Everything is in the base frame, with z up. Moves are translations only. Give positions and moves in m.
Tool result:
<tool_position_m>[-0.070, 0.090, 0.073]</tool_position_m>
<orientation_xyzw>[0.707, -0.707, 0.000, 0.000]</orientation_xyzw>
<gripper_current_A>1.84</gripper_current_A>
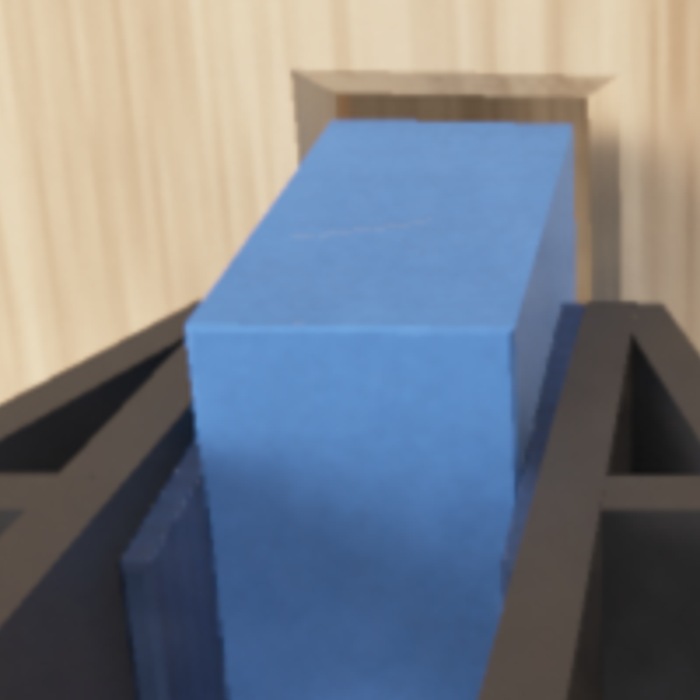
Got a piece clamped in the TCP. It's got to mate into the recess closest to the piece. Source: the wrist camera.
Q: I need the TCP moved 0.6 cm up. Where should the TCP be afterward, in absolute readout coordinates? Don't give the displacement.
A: [-0.070, 0.090, 0.079]
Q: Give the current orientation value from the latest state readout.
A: [0.707, -0.707, 0.000, 0.000]
